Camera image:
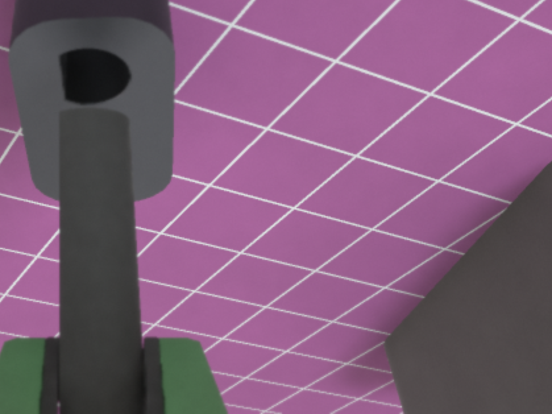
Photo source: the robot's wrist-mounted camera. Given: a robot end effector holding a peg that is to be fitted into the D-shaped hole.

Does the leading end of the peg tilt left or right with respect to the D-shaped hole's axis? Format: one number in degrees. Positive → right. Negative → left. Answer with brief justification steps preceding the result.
Leading end at (85, 123)
30 mm back along its center line: (90, 310)
If it were straight, that would be at (84, 293)
The difference has a component of 6.1 px right
At about 6.6 px/mm, that's 6.1 / 6.6 = 0.9 mm
Its tail end leans asin(0.9 / 30) = 2° that way, so its leading end points left
So: -2

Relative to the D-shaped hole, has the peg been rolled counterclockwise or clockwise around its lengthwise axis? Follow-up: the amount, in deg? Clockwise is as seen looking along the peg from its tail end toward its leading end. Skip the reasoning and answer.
clockwise, 3 degrees

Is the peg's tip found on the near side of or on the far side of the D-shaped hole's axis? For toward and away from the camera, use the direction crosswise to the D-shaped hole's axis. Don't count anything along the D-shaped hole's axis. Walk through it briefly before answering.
Leading end at (85, 123), D-shaped hole at (87, 77)
Gap along the axis ≈ 13.4 mm
Pushed straight in, it lands at (86, 66)
Its miss has a component of 11.7 px to the near side
Scale that way ≈ 3.36 px/mm
Offset = 11.7 / 3.36 = 3.5 mm
So: near side

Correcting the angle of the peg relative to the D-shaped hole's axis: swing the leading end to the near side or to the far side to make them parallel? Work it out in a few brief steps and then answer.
If it were straight, the peg would be seen about 54° from end-on
It's seen about 71° from end-on
Its tail end leans 71 - 54 = 17° to the far side, so its leading end points to the near side
So: far side
